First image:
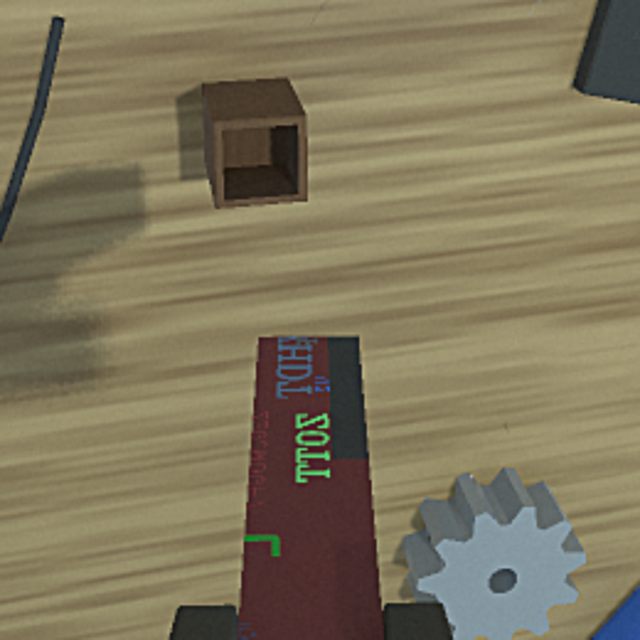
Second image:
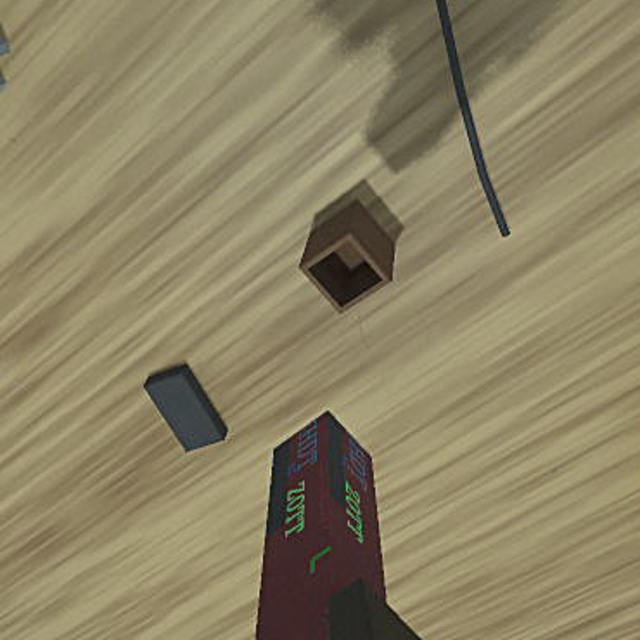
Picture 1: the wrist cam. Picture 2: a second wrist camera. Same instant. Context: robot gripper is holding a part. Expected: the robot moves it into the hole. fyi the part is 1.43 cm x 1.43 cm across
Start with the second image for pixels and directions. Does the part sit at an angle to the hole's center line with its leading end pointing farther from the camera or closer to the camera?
Farther

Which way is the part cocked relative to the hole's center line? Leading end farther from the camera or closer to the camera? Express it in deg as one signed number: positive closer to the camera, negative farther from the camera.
-8

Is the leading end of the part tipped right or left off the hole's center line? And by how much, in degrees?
6 degrees left

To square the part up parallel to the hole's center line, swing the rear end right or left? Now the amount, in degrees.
6 degrees left

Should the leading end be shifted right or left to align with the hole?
Left

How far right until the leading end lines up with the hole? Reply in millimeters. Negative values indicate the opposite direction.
-3

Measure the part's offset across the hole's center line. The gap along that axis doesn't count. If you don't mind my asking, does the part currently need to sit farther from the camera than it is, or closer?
farther
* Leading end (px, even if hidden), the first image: (308, 376)
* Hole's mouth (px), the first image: (261, 162)
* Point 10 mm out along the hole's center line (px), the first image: (267, 181)
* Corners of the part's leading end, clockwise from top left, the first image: (264, 338), (352, 337), (352, 412), (265, 413)
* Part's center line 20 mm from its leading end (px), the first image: (309, 468)
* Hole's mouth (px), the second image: (345, 274)
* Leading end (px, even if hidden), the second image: (322, 450)
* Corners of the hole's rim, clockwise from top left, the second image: (307, 269), (349, 240), (383, 280), (341, 307)
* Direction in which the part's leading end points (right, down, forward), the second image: [-0.01, -0.31, 0.95]
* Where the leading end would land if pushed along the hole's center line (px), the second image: (356, 269)
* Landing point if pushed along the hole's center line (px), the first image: (242, 161)

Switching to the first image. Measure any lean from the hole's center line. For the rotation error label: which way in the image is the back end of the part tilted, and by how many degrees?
Left, 10°

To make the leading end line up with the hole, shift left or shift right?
Right

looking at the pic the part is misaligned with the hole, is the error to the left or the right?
to the left
